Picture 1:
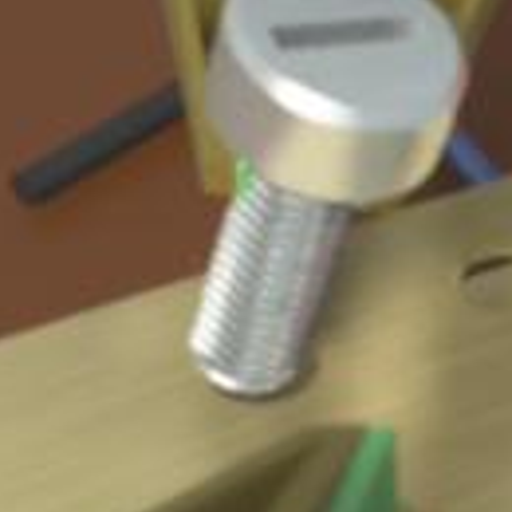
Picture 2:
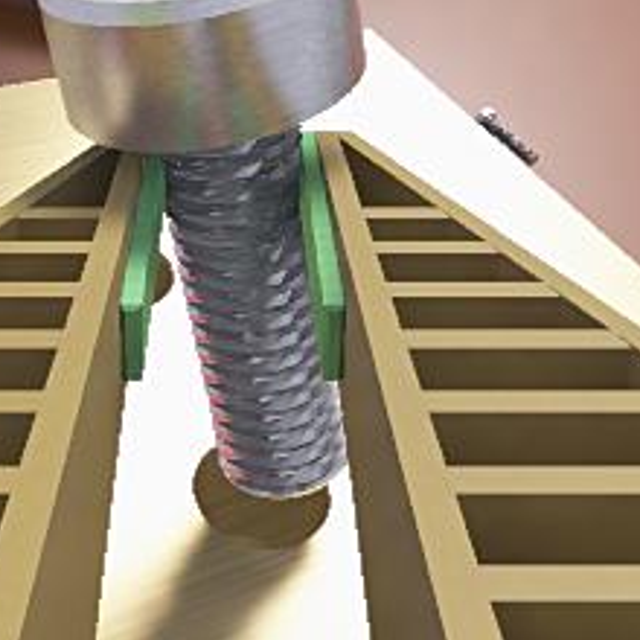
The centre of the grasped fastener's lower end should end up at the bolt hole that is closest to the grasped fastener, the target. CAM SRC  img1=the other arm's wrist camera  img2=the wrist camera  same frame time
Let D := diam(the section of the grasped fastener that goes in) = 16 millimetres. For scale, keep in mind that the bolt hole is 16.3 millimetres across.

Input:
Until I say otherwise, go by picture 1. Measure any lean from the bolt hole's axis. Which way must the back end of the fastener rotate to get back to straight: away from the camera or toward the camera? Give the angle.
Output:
Away from the camera, 10.8°
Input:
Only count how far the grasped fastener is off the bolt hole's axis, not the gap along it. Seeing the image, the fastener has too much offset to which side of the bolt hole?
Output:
The left
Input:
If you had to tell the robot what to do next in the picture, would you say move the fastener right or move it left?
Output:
I'd say move it right.
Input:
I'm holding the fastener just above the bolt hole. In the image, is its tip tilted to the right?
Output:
No
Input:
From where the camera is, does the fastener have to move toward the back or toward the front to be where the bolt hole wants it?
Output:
back
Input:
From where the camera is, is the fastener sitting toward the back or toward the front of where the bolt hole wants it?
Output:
front
